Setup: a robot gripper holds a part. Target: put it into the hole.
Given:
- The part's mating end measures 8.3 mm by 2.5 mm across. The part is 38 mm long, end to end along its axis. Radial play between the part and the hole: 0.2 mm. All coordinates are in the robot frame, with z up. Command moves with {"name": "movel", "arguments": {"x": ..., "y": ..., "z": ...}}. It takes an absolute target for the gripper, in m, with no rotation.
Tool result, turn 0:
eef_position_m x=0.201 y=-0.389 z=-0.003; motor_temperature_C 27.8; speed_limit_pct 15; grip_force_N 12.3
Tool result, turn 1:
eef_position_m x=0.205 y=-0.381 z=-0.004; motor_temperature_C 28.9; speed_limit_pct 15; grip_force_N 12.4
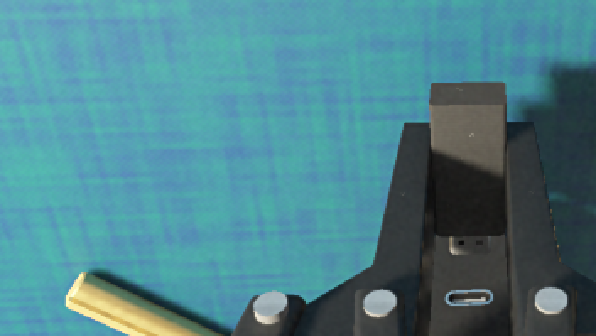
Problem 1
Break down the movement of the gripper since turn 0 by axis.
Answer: x=0.004 y=0.008 z=-0.001
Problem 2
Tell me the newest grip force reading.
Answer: 12.4 N
